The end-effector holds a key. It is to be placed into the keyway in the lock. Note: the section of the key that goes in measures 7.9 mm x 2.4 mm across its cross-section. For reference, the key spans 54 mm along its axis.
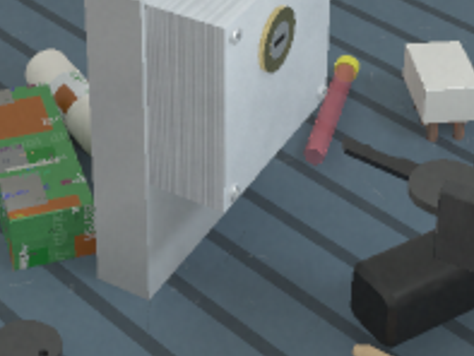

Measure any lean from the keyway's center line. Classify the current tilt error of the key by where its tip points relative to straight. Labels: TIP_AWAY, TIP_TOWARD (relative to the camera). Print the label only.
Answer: TIP_AWAY

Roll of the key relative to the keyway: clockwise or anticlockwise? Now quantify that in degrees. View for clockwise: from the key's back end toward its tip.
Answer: Unclear from this view: somewhere between 17° clockwise and 32° anticlockwise. I'd look again from closer, or from another side.

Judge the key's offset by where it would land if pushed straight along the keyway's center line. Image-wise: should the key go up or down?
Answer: Up

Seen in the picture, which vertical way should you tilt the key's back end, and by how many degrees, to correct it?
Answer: Up, 4°

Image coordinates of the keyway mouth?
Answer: [279, 39]

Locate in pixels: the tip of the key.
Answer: [343, 142]

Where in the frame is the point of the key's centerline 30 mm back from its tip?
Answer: [420, 176]

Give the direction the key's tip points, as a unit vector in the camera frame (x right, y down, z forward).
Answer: [-0.78, -0.27, 0.57]

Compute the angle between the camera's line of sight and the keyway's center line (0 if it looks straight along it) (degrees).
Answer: 68°

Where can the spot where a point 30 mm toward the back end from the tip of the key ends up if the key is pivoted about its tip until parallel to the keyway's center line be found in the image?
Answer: [426, 170]

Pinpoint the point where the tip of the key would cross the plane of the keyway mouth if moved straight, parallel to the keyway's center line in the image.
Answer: [258, 113]
